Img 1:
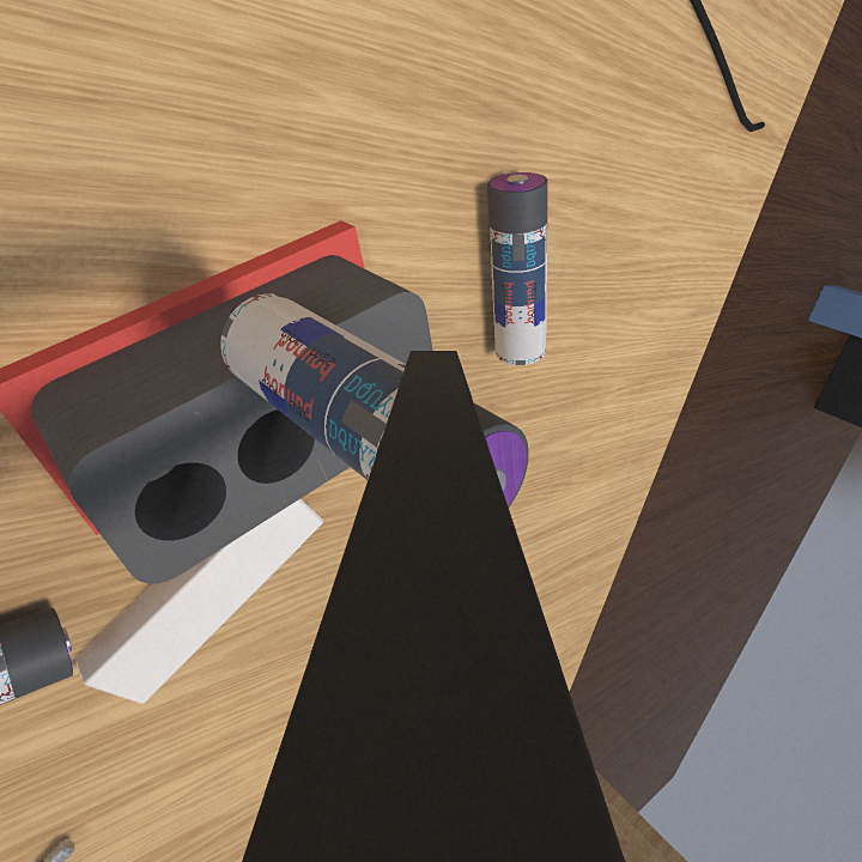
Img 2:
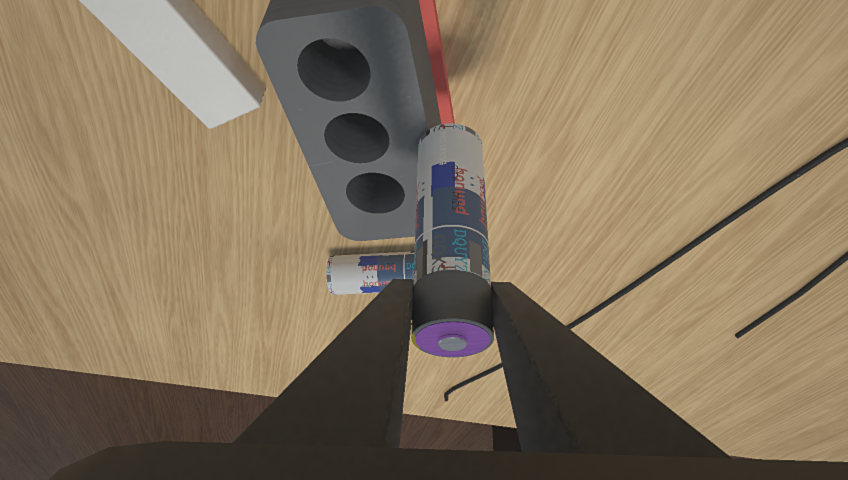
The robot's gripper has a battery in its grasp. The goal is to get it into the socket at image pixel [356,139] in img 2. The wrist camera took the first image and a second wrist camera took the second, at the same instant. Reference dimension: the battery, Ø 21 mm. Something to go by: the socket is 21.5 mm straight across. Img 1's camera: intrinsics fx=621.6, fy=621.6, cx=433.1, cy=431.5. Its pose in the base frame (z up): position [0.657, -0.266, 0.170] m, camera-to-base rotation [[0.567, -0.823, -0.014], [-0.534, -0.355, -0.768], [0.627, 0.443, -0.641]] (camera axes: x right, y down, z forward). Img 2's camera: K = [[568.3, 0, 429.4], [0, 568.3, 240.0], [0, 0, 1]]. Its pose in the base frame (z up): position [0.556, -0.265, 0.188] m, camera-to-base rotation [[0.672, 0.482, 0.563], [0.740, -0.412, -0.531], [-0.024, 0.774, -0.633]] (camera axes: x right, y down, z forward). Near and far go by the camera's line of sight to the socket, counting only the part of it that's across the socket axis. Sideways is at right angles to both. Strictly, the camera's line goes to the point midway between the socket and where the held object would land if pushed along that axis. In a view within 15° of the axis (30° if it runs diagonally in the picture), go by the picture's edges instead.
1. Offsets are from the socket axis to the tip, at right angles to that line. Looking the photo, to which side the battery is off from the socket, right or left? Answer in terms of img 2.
Right
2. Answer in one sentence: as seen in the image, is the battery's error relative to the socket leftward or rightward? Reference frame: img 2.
Its error is rightward.
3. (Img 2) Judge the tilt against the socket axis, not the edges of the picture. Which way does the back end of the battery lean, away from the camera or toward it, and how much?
Away from the camera, 2 degrees.
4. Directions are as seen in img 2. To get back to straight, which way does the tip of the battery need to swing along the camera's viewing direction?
Away from the camera
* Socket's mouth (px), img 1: [277, 446]
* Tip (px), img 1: [264, 339]
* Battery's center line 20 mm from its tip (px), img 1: [312, 370]
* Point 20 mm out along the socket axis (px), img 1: [317, 486]
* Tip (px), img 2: [450, 147]
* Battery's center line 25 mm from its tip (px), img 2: [451, 205]
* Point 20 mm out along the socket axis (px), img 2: [350, 182]
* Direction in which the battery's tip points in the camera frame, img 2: [0.01, -0.80, 0.60]
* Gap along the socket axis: 2 mm
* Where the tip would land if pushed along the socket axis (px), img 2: [450, 143]
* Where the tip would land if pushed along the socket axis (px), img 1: [261, 336]
